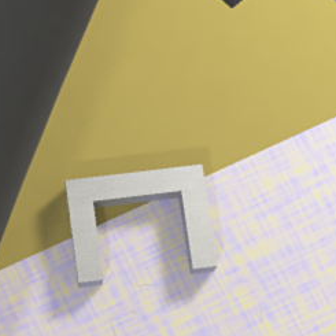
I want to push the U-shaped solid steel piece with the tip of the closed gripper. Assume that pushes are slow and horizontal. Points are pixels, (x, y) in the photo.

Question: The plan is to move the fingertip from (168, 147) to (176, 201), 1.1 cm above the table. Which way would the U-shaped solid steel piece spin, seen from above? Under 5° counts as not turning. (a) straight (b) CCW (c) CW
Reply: c
